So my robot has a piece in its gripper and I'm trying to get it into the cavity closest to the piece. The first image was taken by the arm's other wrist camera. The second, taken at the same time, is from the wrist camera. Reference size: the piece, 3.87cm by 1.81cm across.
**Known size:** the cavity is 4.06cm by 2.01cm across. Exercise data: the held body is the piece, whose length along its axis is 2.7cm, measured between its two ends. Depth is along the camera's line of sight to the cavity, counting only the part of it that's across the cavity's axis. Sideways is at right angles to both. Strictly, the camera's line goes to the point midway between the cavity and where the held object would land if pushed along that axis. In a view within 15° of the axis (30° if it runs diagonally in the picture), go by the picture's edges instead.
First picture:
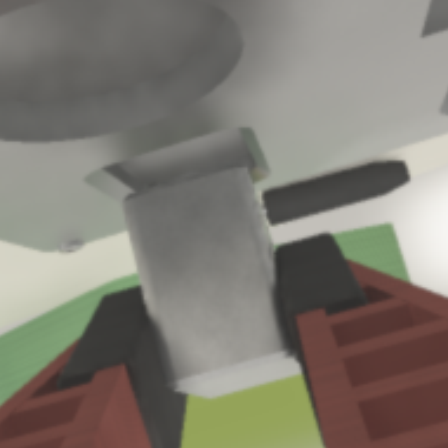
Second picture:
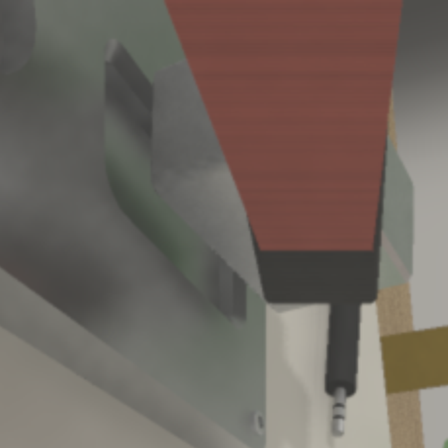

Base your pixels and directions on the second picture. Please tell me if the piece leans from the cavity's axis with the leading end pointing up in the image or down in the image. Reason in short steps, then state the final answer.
Leading end at x=221, y=209
10 mm back along its center line: x=274, y=192
If it were straight, that would be at x=276, y=195
The difference has a component of 3.7 px up in the image
At about 7.43 px/mm, that's 3.7 / 7.43 = 0.5 mm
Its tail end leans asin(0.5 / 10) = 3° that way, so its leading end points down in the image
=> Down
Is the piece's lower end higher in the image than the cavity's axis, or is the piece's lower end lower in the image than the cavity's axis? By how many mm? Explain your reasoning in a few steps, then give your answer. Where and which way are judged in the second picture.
Leading end at x=221, y=209, cavity at x=187, y=205
Gap along the axis ≈ 4.9 mm
Pushed straight in, it lands at x=196, y=215
Its miss has a component of 11.7 px down in the image
Scale that way ≈ 7.21 px/mm
Offset = 11.7 / 7.21 = 1.6 mm
=> 1.6 mm lower
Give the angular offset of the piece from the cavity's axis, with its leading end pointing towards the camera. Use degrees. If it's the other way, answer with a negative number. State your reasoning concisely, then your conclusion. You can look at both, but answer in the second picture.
If it were straight, the piece would be seen about 67° from end-on
It's seen about 62° from end-on
Its tail end leans 67 - 62 = 5° closer to the camera, so its leading end points farther from the camera
=> -5
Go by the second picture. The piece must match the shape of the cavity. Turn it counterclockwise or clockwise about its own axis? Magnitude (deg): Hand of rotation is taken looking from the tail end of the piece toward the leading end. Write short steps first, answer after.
Across its leading end, its midline runs from x=221, y=257 to x=222, y=160
Matched to the cavity, that would run from x=221, y=258 to x=222, y=159
So it's rolled about 1° clockwise
=> 1° counterclockwise
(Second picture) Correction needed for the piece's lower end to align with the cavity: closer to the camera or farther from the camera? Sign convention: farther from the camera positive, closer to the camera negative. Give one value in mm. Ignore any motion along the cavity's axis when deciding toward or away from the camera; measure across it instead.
-2.4
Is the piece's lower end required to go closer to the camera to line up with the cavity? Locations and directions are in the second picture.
Yes
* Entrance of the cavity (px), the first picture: x=188, y=176
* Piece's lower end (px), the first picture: x=200, y=209
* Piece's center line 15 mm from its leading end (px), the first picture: x=225, y=301
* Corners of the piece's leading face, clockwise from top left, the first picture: x=124, y=195, x=238, y=162, x=261, y=220, x=171, y=246
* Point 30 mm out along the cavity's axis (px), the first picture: x=242, y=366
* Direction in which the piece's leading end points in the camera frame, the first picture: [-0.26, -0.94, 0.24]
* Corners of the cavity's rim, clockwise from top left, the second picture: x=112, y=45, x=241, y=217, x=242, y=323, x=113, y=188
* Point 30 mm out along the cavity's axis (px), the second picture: x=359, y=162
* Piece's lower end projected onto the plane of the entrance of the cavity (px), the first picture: x=192, y=179
